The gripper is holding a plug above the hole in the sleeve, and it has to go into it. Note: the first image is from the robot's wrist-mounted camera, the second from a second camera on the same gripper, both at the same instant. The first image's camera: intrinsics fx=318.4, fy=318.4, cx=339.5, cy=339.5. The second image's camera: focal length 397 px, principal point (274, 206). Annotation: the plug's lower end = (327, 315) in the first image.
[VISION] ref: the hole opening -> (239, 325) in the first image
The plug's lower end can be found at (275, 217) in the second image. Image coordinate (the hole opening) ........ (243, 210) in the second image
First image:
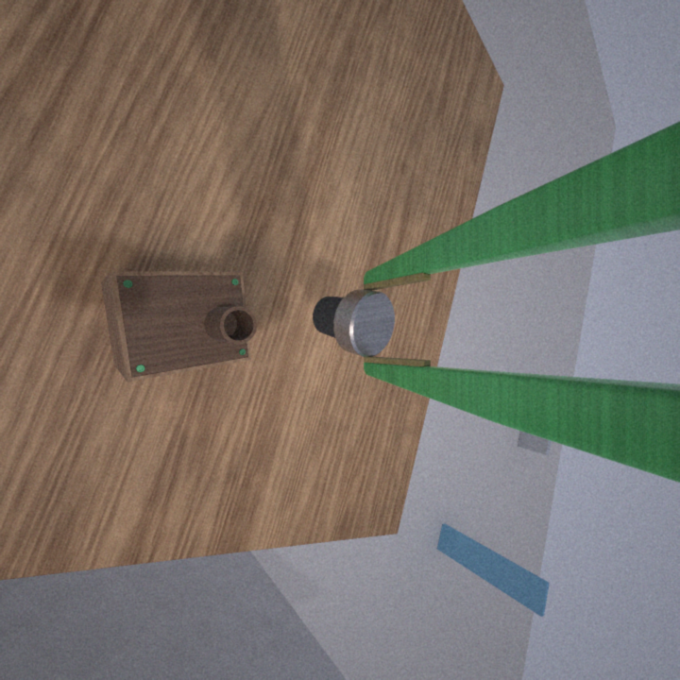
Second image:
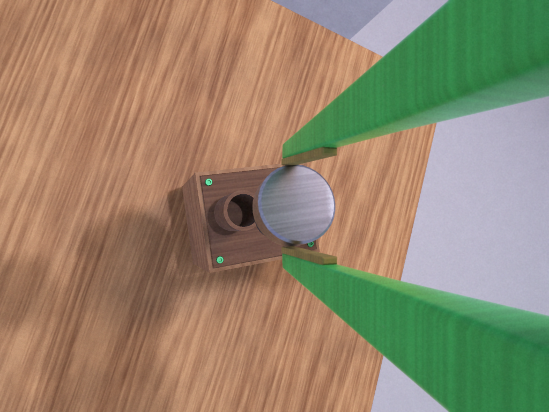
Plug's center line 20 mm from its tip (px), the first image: (355, 321)
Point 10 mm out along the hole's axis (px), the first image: (244, 325)
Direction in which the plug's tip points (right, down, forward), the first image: [-0.68, -0.19, 0.71]
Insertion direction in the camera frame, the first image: [-0.64, -0.06, 0.77]
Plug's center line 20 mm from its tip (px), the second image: (288, 209)
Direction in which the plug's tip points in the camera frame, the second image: [-0.25, 0.19, 0.95]
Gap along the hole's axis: 90.7 mm
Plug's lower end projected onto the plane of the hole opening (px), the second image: (230, 222)
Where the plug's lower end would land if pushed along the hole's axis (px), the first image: (251, 314)

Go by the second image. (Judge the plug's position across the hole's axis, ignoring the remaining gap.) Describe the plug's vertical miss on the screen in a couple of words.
Too far down

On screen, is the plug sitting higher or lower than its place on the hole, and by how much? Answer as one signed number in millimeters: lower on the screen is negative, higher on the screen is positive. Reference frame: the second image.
-8.0 mm

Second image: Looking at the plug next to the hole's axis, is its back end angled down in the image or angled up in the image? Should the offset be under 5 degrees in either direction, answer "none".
Up

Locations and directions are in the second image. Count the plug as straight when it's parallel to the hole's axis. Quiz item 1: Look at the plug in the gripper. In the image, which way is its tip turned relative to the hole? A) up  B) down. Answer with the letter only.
B

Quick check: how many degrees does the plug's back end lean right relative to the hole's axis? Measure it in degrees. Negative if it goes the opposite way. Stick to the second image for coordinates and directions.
-4

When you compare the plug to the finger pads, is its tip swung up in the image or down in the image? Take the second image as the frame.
Down

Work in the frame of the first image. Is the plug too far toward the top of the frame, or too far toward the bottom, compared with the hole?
Too far toward the top

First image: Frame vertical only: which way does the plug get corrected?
Toward the bottom
